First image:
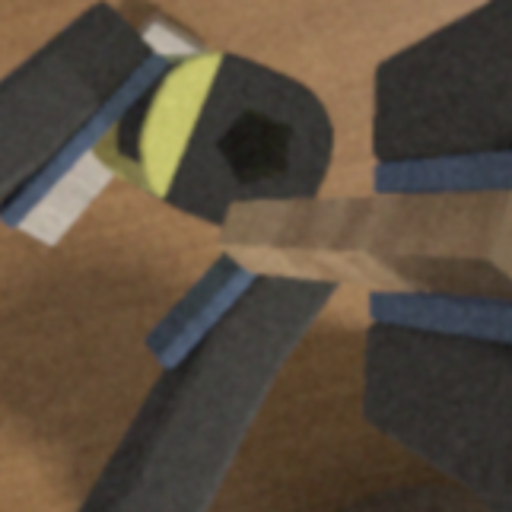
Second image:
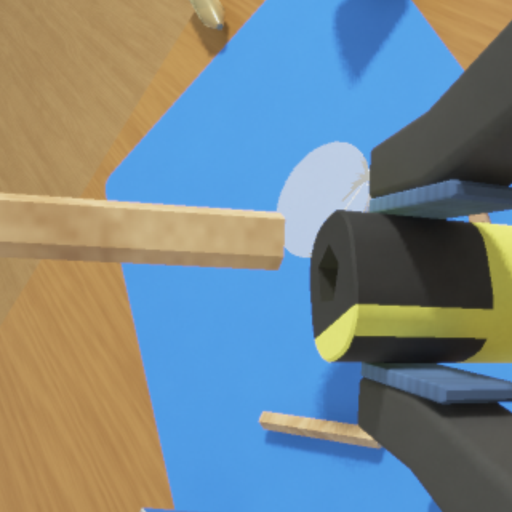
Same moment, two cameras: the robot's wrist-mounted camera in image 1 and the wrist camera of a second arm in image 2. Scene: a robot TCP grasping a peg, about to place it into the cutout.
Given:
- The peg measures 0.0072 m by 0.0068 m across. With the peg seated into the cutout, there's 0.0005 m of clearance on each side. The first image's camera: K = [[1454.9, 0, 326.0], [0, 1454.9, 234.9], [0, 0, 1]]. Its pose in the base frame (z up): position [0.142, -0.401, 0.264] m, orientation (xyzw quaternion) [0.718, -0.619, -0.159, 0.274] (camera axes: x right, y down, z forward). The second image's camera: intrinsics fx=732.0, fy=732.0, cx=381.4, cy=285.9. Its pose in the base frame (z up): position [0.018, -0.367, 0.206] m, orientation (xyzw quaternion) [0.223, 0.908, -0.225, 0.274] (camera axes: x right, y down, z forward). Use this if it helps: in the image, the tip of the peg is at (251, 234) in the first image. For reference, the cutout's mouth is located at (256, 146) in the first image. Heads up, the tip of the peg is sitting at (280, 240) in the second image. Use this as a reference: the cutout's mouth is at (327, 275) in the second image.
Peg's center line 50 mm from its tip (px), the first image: (478, 240)
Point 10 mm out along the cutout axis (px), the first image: (279, 152)
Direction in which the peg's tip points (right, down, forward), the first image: [-0.35, -0.01, 0.94]
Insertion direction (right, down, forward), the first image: [-0.27, -0.11, 0.96]
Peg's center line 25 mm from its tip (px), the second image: (58, 227)
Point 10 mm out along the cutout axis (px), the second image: (255, 271)
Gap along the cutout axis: 8.9 mm
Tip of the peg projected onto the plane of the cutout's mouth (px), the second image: (349, 245)
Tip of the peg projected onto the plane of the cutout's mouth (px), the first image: (233, 224)
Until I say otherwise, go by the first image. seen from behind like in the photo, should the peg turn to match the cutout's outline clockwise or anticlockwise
clockwise
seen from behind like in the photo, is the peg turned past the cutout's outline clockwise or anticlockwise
anticlockwise
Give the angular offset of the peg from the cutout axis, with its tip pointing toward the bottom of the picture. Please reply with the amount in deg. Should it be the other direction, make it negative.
6
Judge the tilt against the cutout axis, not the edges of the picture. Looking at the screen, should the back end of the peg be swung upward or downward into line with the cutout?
downward
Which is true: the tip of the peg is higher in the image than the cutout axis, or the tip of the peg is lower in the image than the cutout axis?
Lower
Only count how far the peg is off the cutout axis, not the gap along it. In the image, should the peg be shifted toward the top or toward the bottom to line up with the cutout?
Toward the top
